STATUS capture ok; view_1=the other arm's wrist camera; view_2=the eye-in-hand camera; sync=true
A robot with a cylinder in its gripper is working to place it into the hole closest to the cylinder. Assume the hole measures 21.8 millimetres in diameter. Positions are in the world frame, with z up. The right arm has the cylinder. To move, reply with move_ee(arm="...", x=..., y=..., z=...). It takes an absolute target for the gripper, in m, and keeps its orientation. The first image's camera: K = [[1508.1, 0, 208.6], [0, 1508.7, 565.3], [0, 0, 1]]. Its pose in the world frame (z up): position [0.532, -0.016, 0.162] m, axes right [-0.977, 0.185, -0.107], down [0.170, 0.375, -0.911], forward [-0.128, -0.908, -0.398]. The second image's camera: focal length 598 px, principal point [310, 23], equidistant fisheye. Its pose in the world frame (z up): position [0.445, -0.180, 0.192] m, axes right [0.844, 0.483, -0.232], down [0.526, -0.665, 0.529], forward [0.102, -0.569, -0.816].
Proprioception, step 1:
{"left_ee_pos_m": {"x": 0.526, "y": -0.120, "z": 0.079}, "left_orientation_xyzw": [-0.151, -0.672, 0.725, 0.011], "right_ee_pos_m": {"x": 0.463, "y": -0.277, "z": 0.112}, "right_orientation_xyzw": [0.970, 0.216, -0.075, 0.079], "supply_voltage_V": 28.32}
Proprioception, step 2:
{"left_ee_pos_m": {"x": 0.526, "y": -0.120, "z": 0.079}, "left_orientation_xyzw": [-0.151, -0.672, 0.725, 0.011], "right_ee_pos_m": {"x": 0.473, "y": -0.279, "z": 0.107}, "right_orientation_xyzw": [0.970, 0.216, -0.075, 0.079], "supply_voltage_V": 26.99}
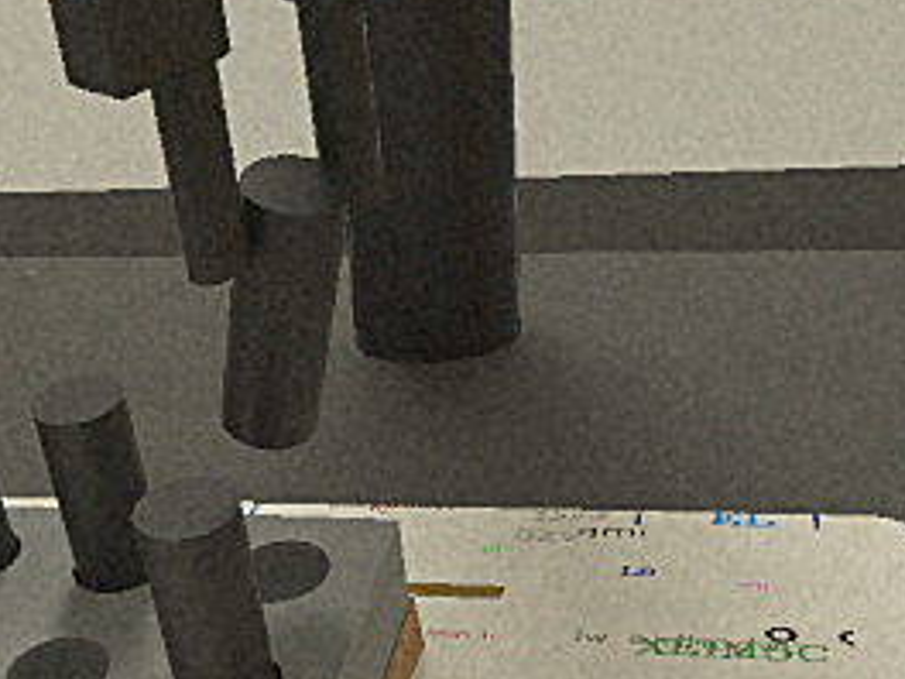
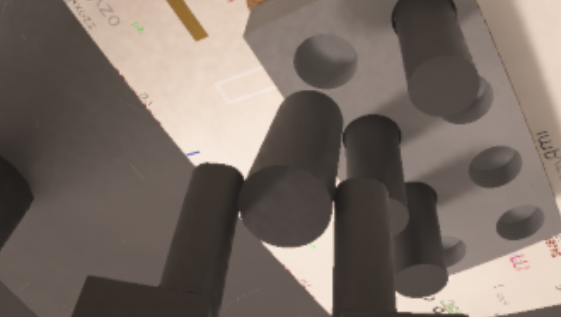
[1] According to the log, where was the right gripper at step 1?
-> {"x": 0.463, "y": -0.277, "z": 0.112}
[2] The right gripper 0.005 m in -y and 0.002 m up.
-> move_ee(arm="right", x=0.473, y=-0.284, z=0.109)
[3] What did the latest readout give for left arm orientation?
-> [-0.151, -0.672, 0.725, 0.011]
